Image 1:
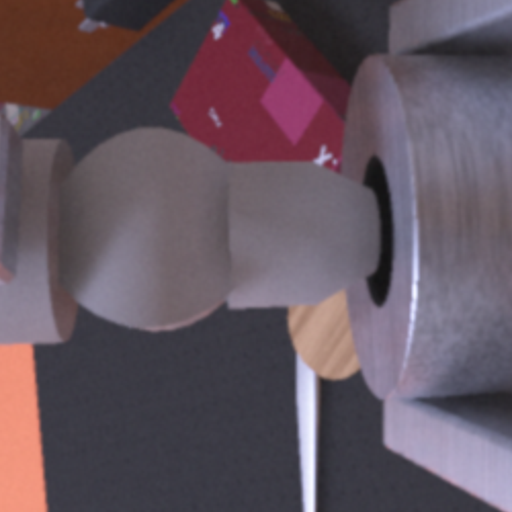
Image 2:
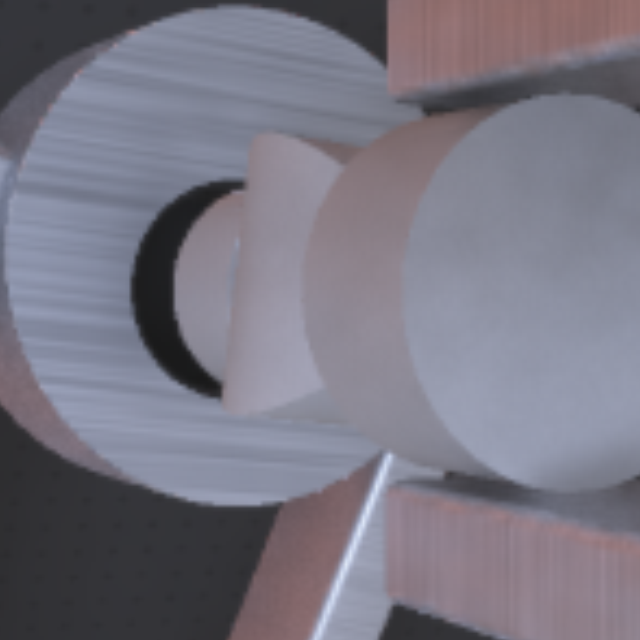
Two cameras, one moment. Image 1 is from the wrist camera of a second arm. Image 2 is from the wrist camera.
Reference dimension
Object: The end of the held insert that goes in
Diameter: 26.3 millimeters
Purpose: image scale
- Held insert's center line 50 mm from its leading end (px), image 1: (93, 238)
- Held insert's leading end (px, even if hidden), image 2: (237, 289)
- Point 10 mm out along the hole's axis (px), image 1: (322, 232)
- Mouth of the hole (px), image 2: (234, 289)
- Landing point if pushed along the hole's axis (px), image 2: (234, 289)
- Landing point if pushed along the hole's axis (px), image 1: (375, 230)
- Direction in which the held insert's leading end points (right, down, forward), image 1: [0.99, -0.02, 0.16]
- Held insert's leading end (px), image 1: (370, 231)
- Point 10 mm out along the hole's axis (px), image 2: (267, 289)
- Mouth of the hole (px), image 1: (375, 230)
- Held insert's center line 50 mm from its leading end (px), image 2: (438, 291)
